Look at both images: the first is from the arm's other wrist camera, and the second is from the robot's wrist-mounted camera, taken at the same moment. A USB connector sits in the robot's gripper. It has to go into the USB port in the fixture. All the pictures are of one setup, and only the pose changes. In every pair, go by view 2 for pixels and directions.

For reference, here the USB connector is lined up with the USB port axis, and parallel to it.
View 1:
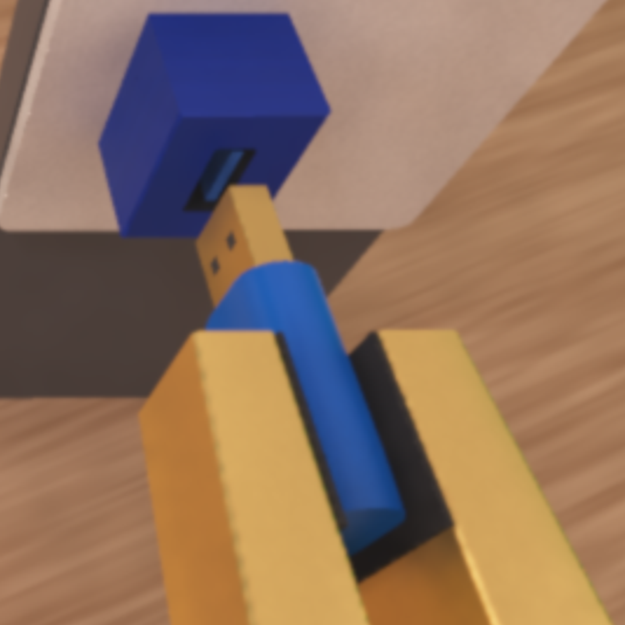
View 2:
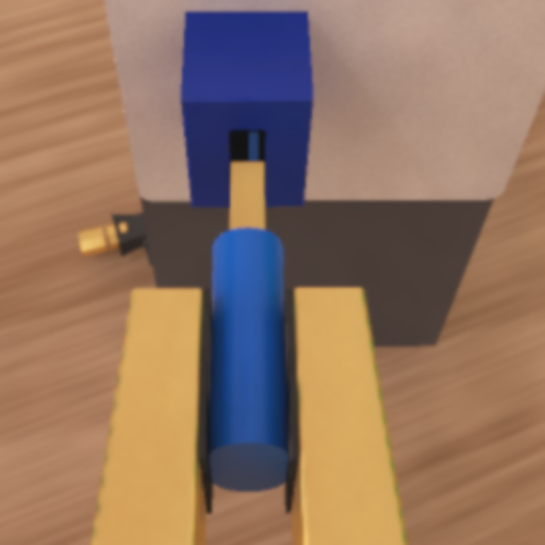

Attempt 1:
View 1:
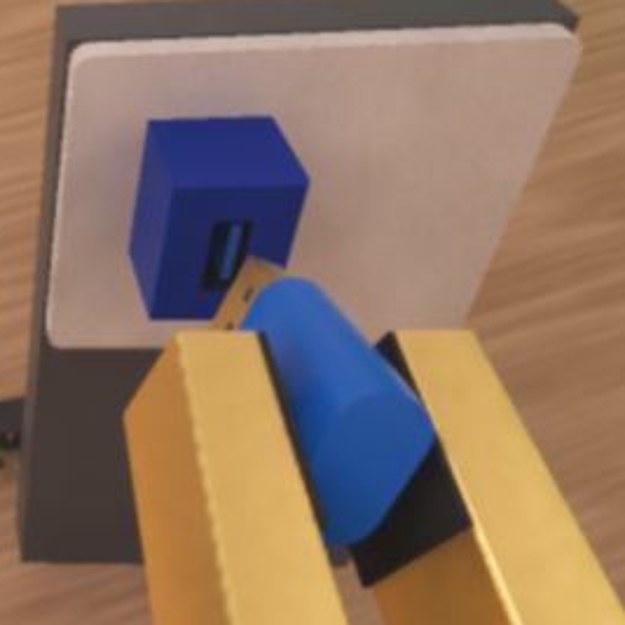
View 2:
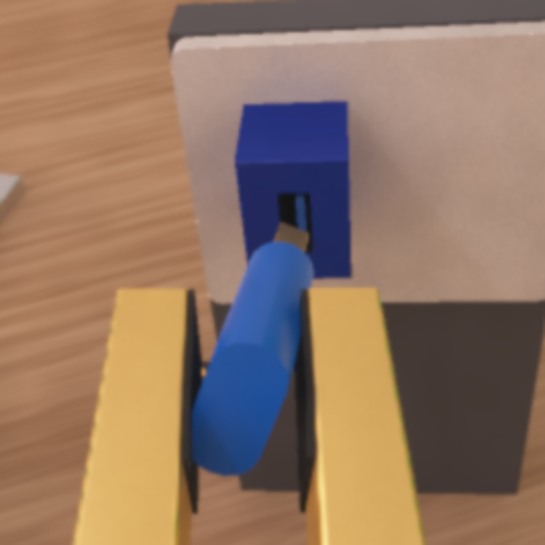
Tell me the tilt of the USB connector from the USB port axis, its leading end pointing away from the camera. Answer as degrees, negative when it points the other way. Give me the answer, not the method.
18
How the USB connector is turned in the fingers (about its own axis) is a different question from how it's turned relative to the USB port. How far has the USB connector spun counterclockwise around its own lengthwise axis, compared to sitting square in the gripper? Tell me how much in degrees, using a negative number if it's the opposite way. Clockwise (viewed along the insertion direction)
-19
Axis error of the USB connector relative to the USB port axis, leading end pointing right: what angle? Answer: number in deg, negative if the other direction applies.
5
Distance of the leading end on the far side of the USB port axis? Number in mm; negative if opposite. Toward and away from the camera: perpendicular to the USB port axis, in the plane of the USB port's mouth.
-2.5
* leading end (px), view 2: [281, 262]
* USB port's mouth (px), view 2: [295, 224]
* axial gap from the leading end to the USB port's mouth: 12.1 mm

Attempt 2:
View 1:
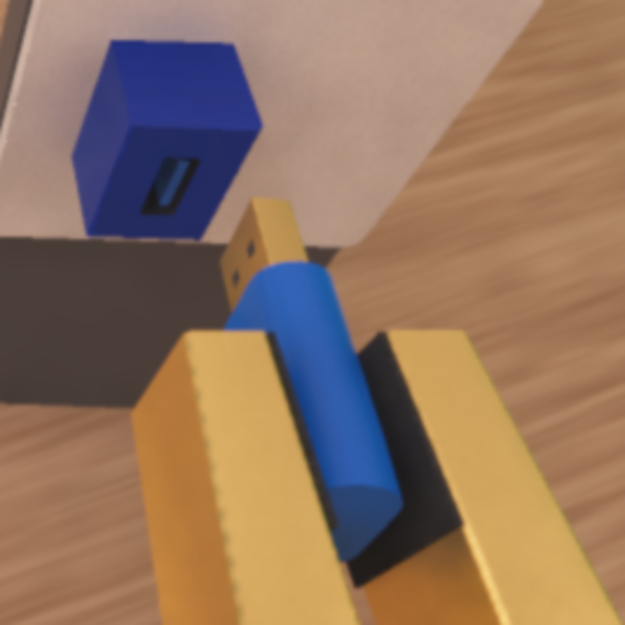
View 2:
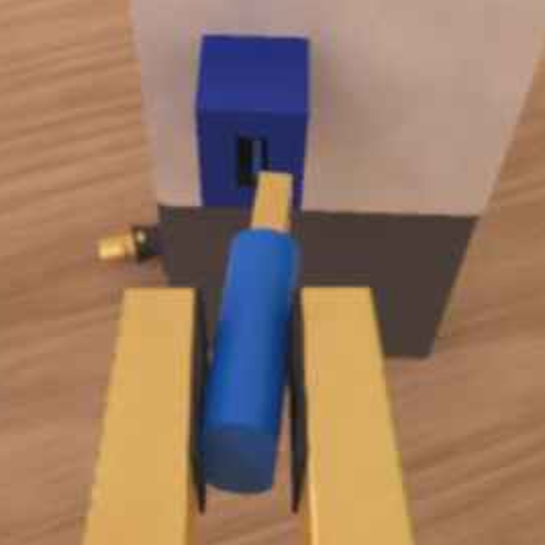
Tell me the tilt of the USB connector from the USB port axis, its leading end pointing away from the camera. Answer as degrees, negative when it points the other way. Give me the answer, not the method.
5
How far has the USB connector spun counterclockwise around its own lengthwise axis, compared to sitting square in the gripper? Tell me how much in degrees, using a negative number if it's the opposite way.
-1
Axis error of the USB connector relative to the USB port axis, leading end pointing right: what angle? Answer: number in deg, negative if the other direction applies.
5
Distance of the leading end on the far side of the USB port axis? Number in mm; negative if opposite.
-10.8
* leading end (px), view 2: [275, 201]
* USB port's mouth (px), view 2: [251, 163]
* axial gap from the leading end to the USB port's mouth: 16.0 mm
